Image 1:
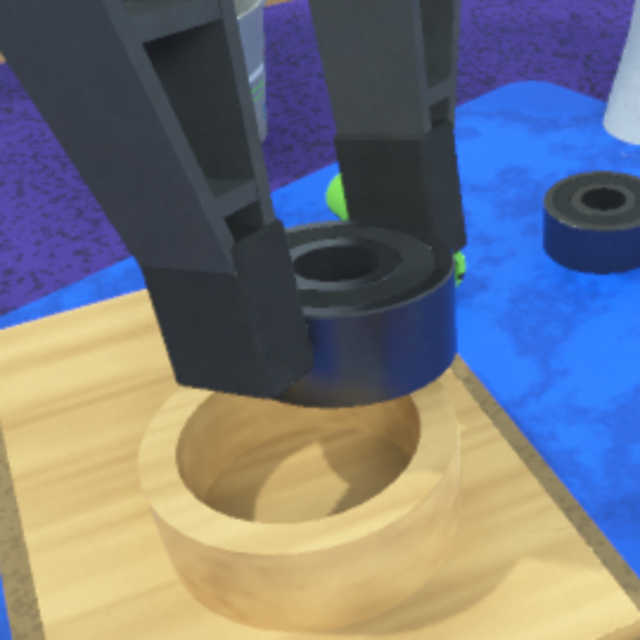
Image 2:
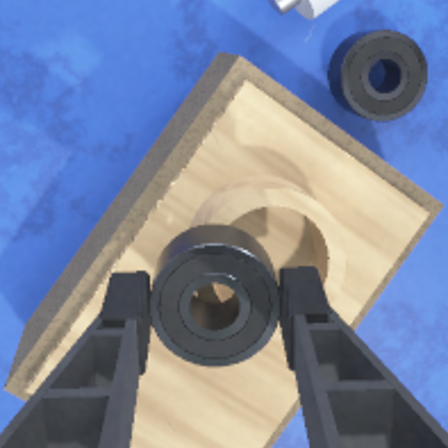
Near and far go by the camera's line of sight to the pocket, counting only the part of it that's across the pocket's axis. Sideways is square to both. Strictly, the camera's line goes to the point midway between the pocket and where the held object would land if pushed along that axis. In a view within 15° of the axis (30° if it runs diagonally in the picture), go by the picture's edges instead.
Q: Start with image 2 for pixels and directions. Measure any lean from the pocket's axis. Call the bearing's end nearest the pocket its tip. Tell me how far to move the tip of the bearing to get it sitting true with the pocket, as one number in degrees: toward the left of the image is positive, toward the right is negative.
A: 9°

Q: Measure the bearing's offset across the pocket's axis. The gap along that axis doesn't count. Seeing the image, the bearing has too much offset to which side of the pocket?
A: The left

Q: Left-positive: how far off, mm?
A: 16.1 mm
